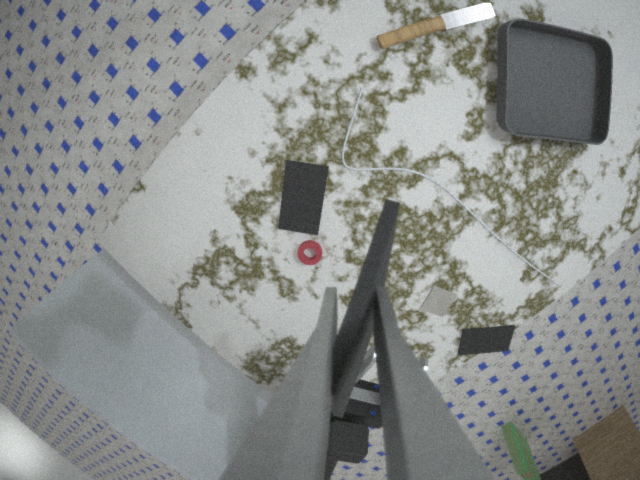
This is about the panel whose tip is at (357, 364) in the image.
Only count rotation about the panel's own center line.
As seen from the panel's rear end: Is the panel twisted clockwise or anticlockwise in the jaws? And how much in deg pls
clockwise, 18°

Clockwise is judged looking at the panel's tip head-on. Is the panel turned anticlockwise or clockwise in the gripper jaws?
anticlockwise

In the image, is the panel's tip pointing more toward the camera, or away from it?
away
